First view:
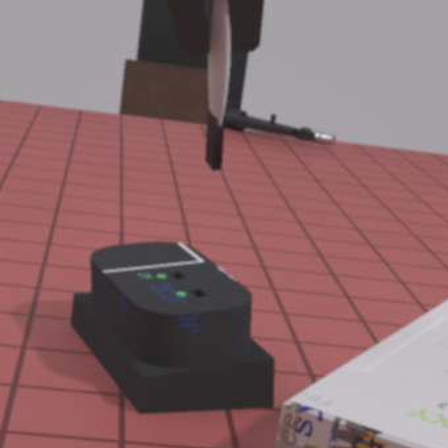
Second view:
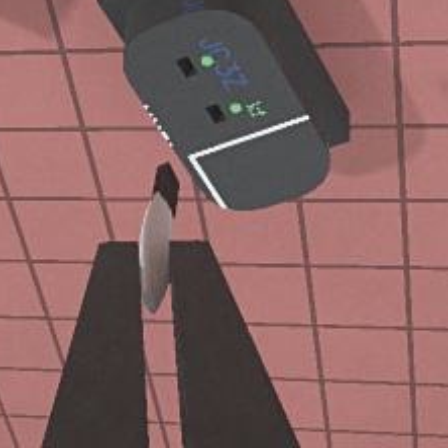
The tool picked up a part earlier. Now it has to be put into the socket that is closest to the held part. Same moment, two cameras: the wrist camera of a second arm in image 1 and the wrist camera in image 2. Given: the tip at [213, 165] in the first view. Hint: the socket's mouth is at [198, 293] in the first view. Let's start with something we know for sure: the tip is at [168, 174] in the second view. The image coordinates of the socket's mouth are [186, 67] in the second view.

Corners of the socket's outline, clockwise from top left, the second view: [175, 60], [187, 56], [198, 73], [186, 78]
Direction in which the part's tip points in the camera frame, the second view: [0.09, -0.22, 0.97]
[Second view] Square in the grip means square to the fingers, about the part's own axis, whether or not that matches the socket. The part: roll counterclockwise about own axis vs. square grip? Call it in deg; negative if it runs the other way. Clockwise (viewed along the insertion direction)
26
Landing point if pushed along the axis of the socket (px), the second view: [172, 58]
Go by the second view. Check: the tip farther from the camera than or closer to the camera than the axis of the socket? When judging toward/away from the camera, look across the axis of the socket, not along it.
Closer
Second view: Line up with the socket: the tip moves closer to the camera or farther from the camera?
Farther
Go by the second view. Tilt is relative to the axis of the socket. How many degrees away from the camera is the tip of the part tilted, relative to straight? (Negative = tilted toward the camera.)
21°
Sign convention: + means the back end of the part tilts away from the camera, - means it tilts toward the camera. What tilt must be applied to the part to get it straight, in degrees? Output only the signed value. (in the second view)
+21
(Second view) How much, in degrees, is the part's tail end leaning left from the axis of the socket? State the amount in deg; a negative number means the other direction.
3
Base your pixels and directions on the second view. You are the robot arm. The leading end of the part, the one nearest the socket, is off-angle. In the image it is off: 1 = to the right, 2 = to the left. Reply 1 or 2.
1
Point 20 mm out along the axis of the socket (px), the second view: [185, 145]
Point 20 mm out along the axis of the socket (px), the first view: [200, 203]
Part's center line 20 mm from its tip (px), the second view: [159, 232]
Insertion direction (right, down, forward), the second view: [0.04, -0.55, 0.83]
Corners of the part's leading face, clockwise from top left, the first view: [205, 160], [214, 158], [221, 169], [212, 171]
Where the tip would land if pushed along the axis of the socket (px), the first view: [210, 297]
